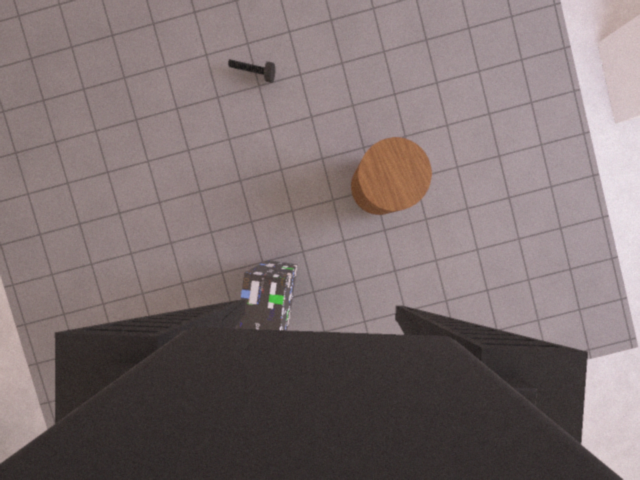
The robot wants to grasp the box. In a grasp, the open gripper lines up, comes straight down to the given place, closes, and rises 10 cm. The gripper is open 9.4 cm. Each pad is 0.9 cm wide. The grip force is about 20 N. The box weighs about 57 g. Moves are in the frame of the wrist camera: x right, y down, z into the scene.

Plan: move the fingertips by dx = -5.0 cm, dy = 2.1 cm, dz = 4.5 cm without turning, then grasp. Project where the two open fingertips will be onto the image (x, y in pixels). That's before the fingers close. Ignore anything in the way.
[199, 318] and [316, 322]

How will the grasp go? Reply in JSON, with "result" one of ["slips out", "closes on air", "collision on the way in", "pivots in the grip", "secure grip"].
{"result": "closes on air"}
